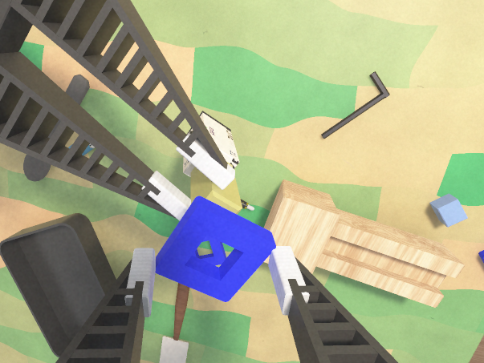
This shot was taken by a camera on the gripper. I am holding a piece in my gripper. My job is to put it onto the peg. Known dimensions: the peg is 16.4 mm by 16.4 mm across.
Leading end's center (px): (212, 246)
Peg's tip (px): (216, 214)
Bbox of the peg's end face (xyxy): [195, 195, 238, 231]
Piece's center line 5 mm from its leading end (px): (213, 253)
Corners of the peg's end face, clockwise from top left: (213, 195), (238, 210), (220, 231), (195, 218)
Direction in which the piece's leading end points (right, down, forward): [-0.01, -0.56, 0.83]
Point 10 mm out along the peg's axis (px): (218, 227)

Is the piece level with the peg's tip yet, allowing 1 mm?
No
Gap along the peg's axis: 0.0134 m
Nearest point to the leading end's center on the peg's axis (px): (218, 231)
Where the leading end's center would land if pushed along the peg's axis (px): (211, 228)

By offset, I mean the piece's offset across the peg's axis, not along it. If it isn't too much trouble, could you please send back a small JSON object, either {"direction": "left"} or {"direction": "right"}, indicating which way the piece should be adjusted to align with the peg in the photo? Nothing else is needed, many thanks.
{"direction": "right"}

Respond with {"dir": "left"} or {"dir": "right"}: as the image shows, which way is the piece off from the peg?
{"dir": "left"}

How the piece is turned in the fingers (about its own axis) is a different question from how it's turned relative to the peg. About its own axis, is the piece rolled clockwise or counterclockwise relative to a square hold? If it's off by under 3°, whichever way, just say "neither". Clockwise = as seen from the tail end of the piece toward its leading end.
Clockwise

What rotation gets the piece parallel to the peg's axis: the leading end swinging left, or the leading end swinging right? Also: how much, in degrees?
0°

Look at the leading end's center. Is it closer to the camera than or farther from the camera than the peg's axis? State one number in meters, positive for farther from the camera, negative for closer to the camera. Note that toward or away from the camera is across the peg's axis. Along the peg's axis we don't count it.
0.0070

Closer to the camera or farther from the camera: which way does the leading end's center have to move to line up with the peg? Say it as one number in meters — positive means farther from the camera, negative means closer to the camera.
-0.0070

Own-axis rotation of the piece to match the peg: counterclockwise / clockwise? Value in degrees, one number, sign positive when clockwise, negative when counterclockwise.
3
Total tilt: 0°
